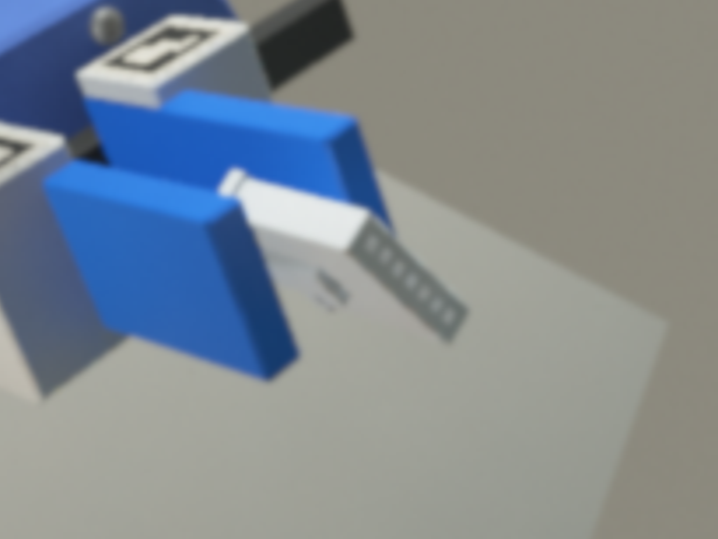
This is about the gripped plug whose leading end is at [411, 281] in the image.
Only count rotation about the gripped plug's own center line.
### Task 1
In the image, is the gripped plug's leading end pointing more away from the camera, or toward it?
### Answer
Toward

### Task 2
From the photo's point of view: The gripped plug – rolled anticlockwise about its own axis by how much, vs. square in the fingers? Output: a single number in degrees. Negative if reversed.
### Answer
26

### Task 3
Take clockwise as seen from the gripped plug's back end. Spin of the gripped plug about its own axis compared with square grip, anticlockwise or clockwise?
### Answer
Clockwise

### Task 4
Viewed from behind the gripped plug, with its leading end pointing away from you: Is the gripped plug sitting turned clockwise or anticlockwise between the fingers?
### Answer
Clockwise
